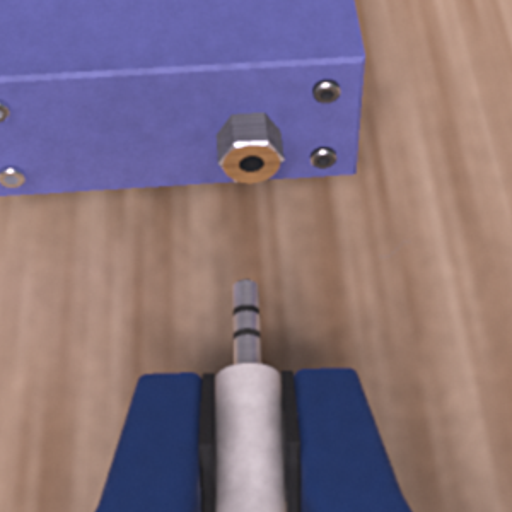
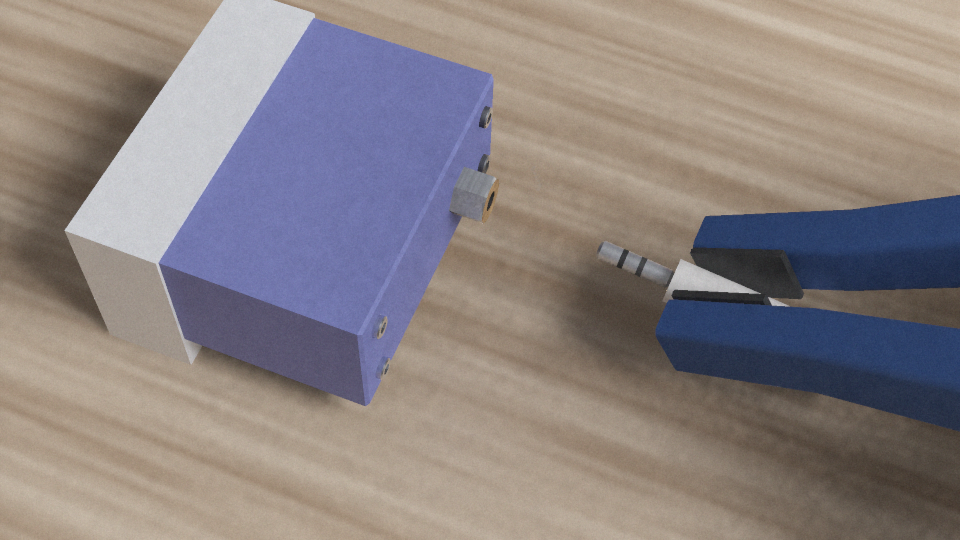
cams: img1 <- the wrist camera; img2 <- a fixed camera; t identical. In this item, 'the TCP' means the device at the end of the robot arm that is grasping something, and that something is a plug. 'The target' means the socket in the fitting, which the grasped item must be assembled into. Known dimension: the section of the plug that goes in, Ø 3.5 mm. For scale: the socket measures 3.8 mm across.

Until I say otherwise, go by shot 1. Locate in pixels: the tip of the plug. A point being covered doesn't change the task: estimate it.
(245, 283)

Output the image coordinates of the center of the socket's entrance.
(251, 163)

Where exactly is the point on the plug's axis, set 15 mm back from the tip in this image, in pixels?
(248, 385)

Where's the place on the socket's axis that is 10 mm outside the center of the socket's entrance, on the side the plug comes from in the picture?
(256, 216)

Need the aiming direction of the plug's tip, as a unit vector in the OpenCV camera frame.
[-0.04, -0.79, 0.61]

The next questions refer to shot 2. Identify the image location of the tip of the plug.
(598, 248)

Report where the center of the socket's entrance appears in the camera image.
(490, 200)

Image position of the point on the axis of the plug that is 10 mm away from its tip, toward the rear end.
(650, 270)

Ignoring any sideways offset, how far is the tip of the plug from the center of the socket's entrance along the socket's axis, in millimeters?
21.6 mm

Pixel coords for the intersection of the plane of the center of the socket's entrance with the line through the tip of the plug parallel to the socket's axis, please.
(485, 210)

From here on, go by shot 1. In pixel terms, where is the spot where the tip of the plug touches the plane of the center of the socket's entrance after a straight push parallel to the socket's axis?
(235, 164)

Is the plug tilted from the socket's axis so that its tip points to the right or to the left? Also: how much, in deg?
right, 3°

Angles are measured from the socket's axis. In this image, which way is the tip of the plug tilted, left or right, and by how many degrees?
Right, 3 degrees

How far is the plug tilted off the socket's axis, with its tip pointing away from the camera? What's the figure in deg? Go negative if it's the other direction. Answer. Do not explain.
-5

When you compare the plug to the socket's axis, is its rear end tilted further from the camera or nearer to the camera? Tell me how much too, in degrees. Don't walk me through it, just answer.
further, 5°

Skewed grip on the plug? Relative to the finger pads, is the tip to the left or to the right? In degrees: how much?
0°

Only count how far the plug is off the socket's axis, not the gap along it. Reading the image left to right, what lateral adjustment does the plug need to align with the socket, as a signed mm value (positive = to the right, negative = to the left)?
+2.3 mm

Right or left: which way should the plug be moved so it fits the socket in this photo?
right

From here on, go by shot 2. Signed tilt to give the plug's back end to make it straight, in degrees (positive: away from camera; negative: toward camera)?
-3°

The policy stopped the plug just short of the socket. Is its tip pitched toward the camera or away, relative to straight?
Its tip is pitched toward the camera.
